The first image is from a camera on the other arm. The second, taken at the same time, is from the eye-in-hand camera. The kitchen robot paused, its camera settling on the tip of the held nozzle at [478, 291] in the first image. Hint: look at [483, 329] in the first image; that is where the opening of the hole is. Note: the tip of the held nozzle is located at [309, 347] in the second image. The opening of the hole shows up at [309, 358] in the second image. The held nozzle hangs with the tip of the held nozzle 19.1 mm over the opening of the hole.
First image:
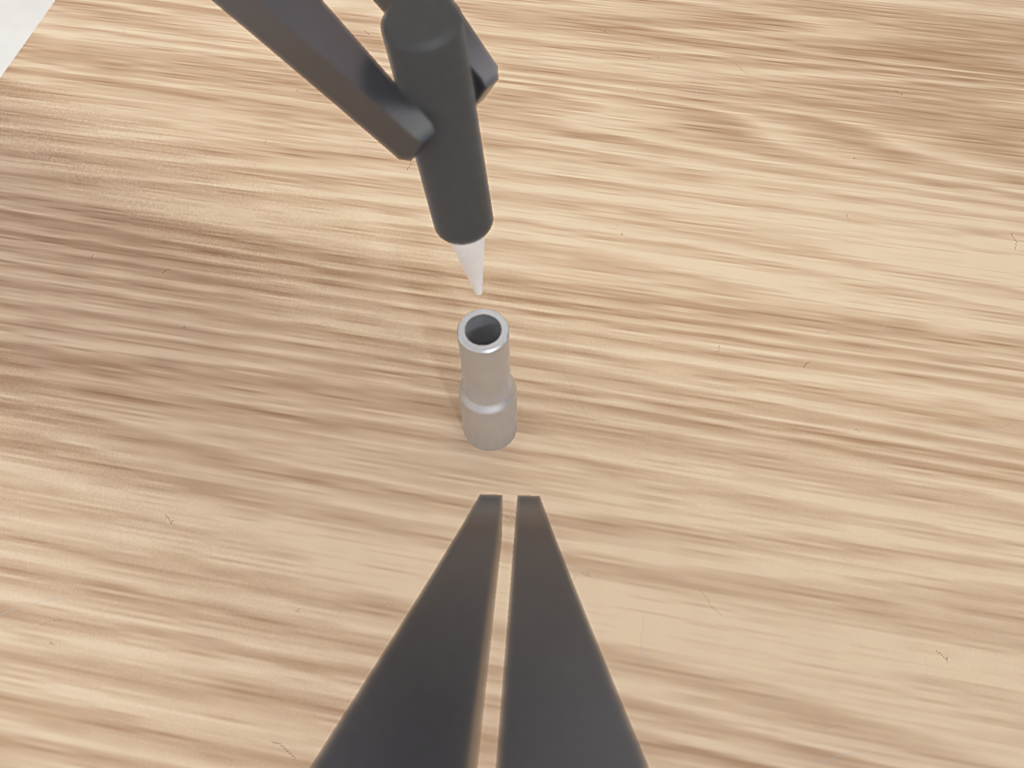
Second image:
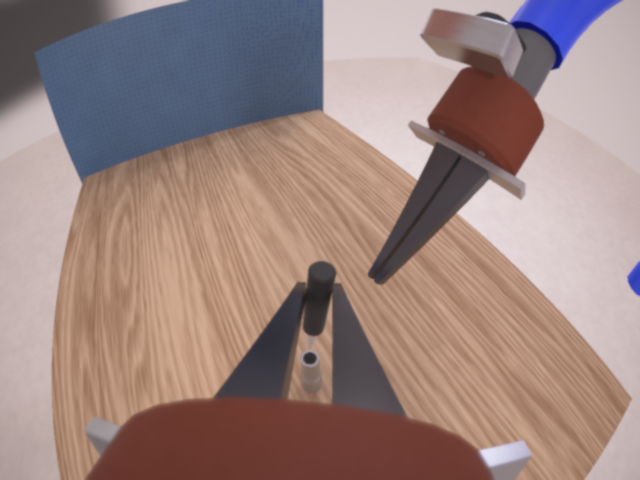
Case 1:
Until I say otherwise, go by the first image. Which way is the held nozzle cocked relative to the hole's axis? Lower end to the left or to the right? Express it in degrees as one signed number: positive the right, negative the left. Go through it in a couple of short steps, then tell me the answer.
Lower end at [478, 291]
50 mm back along its center line: [451, 165]
If it were straight, that would be at [467, 150]
The difference has a component of 16.9 px to the left
At about 4.83 px/mm, that's 16.9 / 4.83 = 3.5 mm
Its top leans asin(3.5 / 50) = 4° that way, so its lower end points to the right
Final answer: 4

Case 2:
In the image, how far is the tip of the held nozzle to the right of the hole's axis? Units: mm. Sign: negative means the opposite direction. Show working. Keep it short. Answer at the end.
Lower end at [478, 291], hole at [483, 329]
Gap along the axis ≈ 19.1 mm
Pushed straight in, it lands at [481, 331]
Its miss has a component of 1.5 px to the left
Scale that way ≈ 3.52 px/mm
Offset = 1.5 / 3.52 = 0.4 mm
Final answer: -0.4

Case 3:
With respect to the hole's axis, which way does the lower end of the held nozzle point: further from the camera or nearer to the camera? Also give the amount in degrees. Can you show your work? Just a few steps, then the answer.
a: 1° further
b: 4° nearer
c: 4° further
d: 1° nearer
If it were straight, the held nozzle would be seen about 36° from end-on
It's seen about 32° from end-on
Its top leans 36 - 32 = 4° nearer to the camera, so its lower end points further from the camera
Final answer: c

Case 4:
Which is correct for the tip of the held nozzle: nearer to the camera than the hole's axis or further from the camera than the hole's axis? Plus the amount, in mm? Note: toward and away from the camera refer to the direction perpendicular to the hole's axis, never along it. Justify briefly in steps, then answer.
The first image: lower end at [478, 291], hole at [483, 329]
The second image: lower end at [309, 347], hole at [309, 358]
Let g be the gap along the axis, d the offset away from the first image's camera, and s the offset to the right in the first image
s ≈ -0.4 mm
In the first image it looks 10.0 mm out along the axis: 0.55 g + 0.84 d = 10.0
In the second image it looks 7.6 mm out along the axis: 0.4 g - 0.55 d + 0.73 s = 7.6
Solving: g = 19.0 mm, d = -0.5 mm
Final answer: Nearer, 0.5 mm
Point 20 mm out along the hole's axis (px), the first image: [479, 288]
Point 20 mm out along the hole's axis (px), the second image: [309, 347]
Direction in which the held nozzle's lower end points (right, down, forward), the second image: [-0.10, 0.71, 0.70]
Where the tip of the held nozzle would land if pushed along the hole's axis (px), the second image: [310, 358]

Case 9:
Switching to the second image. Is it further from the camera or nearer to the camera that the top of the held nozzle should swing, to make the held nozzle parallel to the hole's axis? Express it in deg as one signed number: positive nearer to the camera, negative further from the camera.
-1

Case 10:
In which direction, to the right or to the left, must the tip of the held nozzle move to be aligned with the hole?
Left

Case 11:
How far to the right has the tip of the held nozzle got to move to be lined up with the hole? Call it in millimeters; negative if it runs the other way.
-0.6
